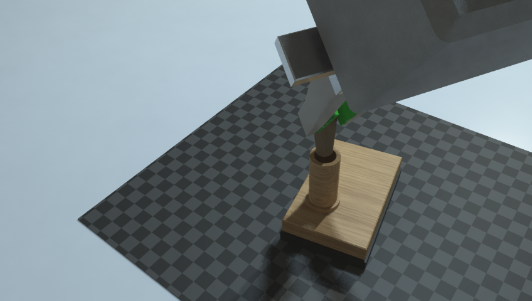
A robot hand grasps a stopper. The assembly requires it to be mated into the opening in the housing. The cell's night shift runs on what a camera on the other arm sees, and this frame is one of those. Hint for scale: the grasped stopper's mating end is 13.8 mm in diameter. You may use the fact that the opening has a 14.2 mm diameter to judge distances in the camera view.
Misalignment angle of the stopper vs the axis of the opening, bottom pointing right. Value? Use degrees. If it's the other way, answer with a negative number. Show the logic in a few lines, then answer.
Bottom at (324, 151)
10 mm back along its center line: (324, 139)
If it were straight, that would be at (324, 139)
The difference has a component of 0.4 px left
At about 1.62 px/mm, that's 0.4 / 1.62 = 0.2 mm
Its top leans asin(0.2 / 10) = 1° that way, so its bottom points right
=> 1
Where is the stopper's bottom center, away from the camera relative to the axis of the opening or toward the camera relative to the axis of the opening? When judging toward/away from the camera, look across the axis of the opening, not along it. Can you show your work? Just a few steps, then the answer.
Bottom at (324, 151), opening at (325, 155)
Gap along the axis ≈ 0.4 mm
Pushed straight in, it lands at (324, 151)
Its miss has a component of 3.6 px away from the camera
Scale that way ≈ 1.08 px/mm
Offset = 3.6 / 1.08 = 3.3 mm
=> away
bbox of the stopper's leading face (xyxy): [316, 146, 332, 156]
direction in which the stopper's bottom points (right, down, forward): [0.07, 0.76, 0.64]
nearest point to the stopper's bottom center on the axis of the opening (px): (325, 154)
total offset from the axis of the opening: 3.4 mm
